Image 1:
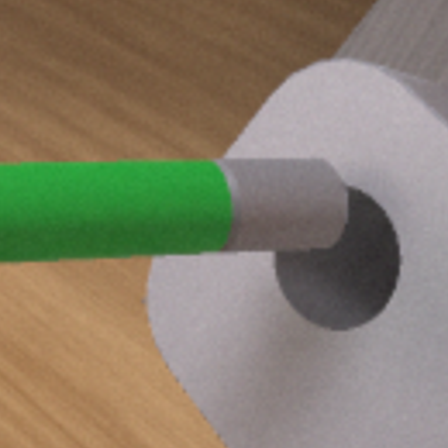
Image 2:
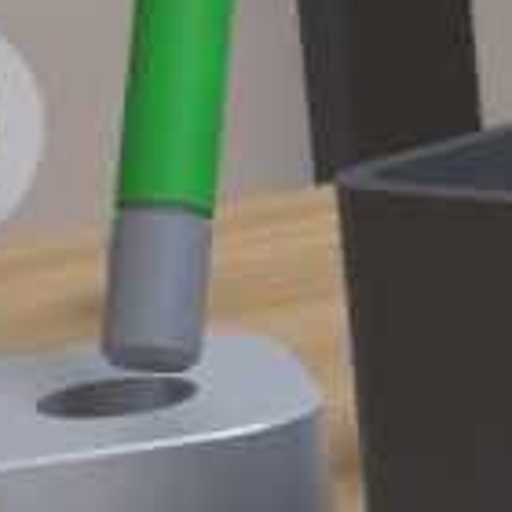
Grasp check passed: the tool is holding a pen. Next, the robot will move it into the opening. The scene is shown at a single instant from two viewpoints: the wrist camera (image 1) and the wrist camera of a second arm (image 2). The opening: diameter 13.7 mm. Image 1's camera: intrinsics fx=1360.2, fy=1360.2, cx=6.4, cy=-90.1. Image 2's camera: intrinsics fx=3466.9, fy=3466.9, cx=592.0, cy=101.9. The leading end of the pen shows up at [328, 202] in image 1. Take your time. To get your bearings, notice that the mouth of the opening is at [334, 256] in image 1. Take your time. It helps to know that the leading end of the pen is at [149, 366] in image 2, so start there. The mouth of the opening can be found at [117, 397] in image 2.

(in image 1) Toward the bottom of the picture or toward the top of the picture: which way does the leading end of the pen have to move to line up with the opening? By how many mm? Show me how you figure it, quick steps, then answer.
Leading end at [328, 202], opening at [334, 256]
Gap along the axis ≈ 3.2 mm
Pushed straight in, it lands at [345, 205]
Its miss has a component of 52.0 px toward the top of the picture
Scale that way ≈ 10.61 px/mm
Offset = 52.0 / 10.61 = 4.9 mm
Answer: down, 4.9 mm

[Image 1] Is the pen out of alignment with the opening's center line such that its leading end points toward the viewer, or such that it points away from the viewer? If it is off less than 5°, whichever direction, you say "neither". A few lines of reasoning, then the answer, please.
If it were straight, the pen would be seen about 30° from end-on
It's seen about 55° from end-on
Its back end leans 55 - 30 = 25° away from the viewer, so its leading end points toward the viewer
Answer: toward

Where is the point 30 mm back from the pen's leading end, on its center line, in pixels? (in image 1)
[38, 211]

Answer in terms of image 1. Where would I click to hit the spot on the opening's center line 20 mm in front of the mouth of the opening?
[216, 243]

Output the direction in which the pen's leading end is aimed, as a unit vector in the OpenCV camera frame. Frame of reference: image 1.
[0.92, 0.05, 0.38]

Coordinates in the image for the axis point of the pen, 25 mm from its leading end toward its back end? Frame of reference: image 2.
[177, 75]

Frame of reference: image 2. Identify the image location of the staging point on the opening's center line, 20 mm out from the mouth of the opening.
[92, 163]

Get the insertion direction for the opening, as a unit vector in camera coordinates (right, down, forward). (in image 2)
[0.08, 0.98, 0.16]

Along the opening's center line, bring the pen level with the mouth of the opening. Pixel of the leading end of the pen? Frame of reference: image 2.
[153, 404]
